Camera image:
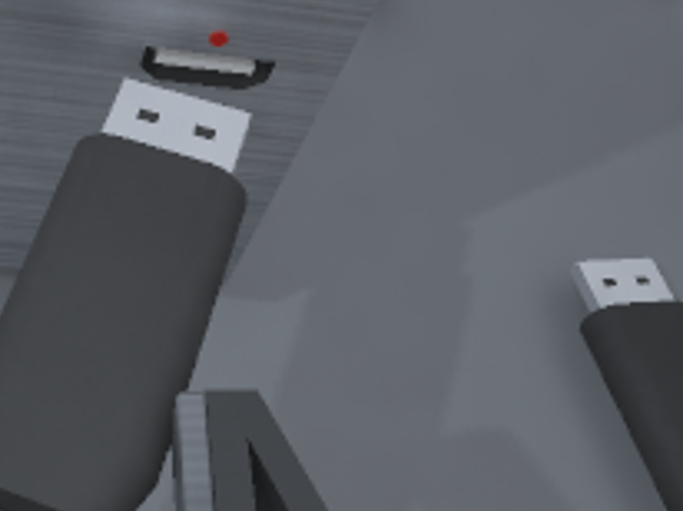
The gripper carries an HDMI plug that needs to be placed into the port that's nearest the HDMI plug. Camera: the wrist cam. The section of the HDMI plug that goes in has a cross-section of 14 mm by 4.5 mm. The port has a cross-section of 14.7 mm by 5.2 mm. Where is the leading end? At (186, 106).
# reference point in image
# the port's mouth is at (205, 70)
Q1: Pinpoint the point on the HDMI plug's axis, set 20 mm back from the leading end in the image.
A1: (127, 259)
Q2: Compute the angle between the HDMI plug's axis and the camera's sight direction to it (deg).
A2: 53.6
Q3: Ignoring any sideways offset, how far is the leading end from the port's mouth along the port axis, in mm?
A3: 5.2 mm
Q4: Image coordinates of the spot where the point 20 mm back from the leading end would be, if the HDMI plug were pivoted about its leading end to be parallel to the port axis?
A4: (200, 266)
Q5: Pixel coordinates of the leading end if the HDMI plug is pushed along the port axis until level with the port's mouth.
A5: (183, 70)
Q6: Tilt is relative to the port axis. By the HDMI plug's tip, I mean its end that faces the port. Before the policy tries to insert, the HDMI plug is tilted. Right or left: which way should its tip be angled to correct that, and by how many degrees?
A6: Left, 20.6 degrees
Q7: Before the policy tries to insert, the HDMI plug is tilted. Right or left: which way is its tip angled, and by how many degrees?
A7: Right, 20.6 degrees
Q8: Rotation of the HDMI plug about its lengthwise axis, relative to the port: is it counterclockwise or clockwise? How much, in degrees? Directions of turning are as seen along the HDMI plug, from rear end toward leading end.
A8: 10.0 deg counterclockwise
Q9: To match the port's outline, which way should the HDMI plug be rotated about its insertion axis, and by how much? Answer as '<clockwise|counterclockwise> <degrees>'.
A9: clockwise 10.0
